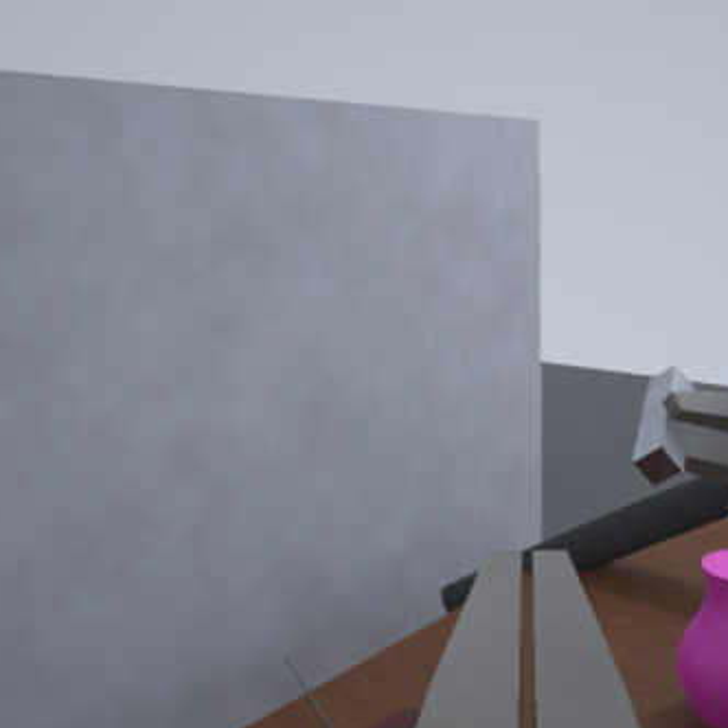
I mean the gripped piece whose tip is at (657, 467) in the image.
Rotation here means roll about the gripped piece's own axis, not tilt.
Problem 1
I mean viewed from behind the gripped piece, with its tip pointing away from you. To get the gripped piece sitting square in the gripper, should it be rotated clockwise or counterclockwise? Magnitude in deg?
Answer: clockwise, 19°

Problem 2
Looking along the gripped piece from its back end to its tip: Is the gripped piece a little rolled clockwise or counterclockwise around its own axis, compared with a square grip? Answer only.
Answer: counterclockwise

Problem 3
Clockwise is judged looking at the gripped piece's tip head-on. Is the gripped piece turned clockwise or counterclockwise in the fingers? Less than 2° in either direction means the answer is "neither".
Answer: clockwise
